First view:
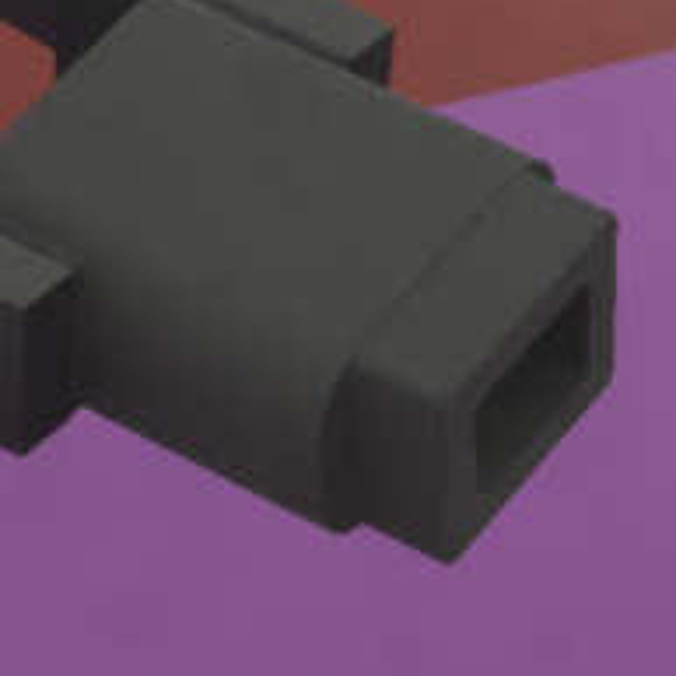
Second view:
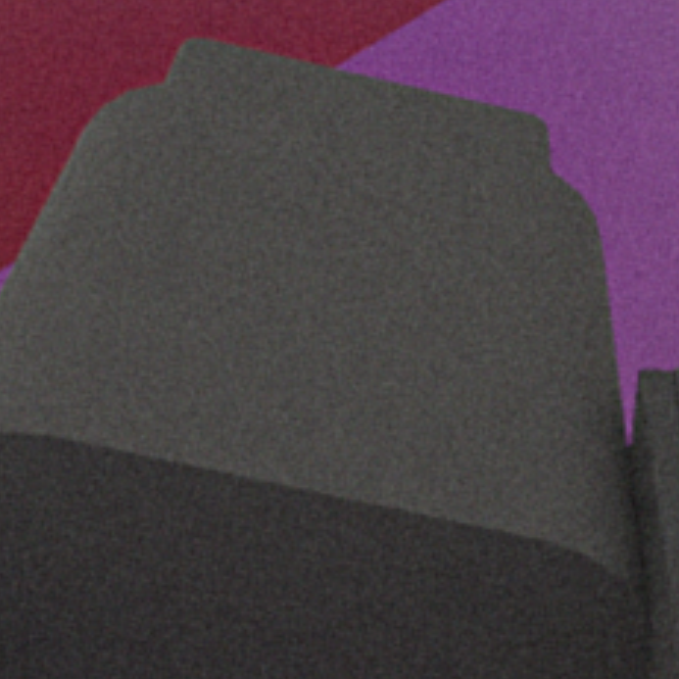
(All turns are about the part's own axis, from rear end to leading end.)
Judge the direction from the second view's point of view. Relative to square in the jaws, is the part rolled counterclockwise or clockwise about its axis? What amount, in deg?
11° clockwise
